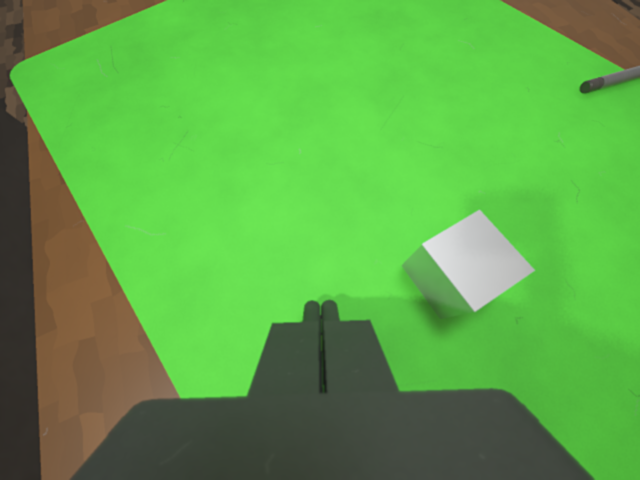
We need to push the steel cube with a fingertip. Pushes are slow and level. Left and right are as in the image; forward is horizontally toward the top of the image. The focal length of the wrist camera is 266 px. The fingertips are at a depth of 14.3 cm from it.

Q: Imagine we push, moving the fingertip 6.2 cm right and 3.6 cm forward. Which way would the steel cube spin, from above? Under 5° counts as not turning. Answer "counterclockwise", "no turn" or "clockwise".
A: clockwise
